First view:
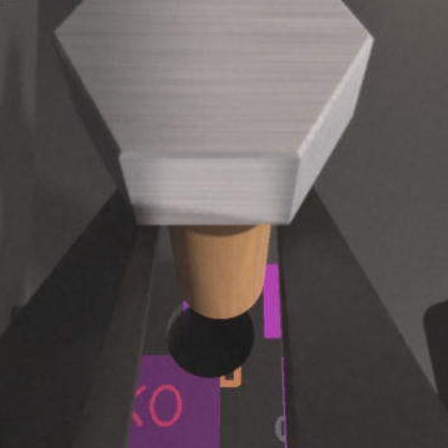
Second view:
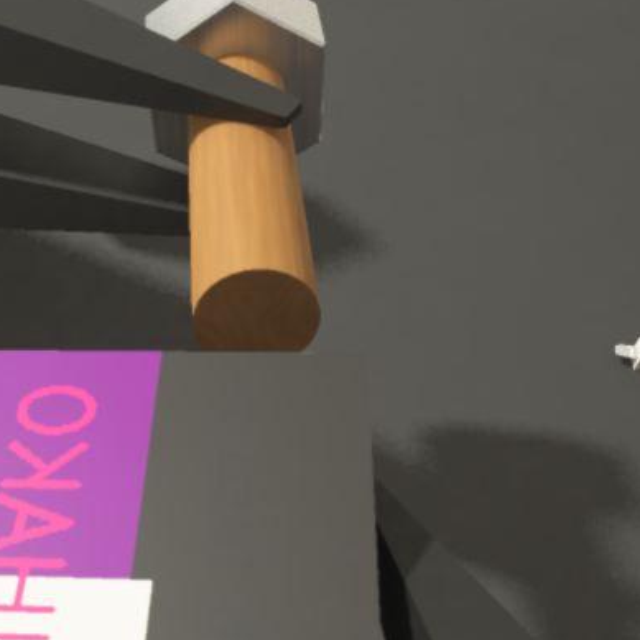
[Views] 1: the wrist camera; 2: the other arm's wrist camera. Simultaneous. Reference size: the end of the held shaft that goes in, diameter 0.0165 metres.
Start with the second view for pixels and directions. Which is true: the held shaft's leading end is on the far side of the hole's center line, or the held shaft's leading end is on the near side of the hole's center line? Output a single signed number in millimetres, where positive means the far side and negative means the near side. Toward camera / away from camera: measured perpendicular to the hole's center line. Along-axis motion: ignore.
-2

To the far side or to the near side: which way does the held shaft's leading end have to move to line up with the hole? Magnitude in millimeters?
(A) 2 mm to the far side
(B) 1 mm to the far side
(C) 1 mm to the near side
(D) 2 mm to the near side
A

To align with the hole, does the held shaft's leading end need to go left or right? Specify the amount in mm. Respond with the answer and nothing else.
4 mm left

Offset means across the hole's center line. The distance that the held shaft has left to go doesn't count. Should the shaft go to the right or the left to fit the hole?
It should go to the left.

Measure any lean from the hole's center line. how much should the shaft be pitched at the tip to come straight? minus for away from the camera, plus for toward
-4°

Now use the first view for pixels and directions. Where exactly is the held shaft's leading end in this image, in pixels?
(221, 276)

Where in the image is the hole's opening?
(210, 333)

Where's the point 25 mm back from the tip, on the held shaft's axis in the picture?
(219, 222)

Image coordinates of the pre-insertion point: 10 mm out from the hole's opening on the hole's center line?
(212, 314)

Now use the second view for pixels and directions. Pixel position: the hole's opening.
(214, 439)

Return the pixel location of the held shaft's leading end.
(256, 321)

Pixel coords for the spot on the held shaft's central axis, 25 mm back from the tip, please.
(246, 208)

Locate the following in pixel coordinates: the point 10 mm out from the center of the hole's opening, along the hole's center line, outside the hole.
(220, 376)

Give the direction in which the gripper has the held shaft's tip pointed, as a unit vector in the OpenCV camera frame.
[0.03, 0.77, -0.64]

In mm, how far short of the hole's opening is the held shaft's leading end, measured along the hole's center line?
19 mm

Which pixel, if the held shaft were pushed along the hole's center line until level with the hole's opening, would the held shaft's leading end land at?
(250, 433)

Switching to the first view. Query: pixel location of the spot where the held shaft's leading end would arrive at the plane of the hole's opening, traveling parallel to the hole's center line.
(216, 314)

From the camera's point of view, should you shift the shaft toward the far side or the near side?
The near side

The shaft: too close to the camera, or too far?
Too far
